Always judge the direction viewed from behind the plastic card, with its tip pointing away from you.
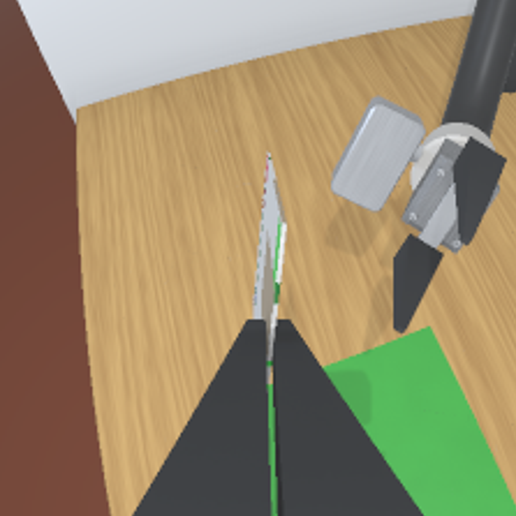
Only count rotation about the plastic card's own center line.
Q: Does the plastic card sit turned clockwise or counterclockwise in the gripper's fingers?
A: Clockwise

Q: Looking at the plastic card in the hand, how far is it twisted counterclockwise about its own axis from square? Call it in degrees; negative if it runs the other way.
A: -5
